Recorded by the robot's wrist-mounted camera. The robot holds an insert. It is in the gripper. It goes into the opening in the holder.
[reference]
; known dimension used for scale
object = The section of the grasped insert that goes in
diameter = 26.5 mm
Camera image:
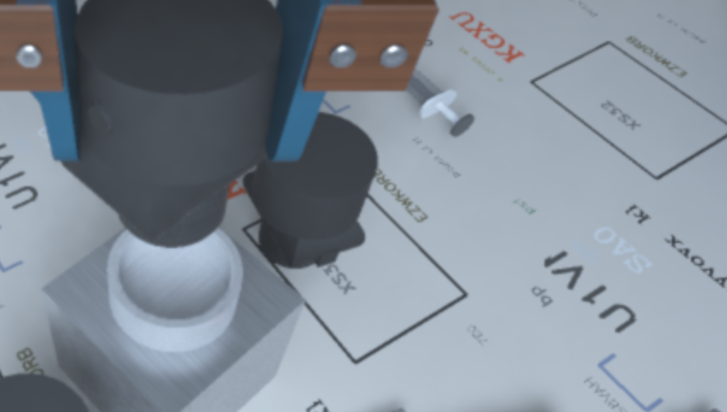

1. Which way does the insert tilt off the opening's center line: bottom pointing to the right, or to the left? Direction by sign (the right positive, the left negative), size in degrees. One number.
+0.8
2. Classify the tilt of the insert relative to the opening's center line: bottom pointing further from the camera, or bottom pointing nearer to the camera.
nearer
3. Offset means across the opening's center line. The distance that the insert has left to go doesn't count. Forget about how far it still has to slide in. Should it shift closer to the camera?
Yes
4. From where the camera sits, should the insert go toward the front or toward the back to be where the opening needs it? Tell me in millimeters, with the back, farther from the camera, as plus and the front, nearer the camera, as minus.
-2 mm
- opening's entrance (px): [174, 267]
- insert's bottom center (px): [170, 206]
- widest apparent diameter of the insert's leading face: 104 px
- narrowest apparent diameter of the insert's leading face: 79 px
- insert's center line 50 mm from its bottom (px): [178, 30]
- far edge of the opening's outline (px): [177, 222]
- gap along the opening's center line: 23 mm
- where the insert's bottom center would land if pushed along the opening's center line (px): [167, 259]
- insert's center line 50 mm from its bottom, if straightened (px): [181, 38]
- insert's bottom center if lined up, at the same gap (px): [178, 215]
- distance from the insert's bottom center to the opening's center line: 3 mm
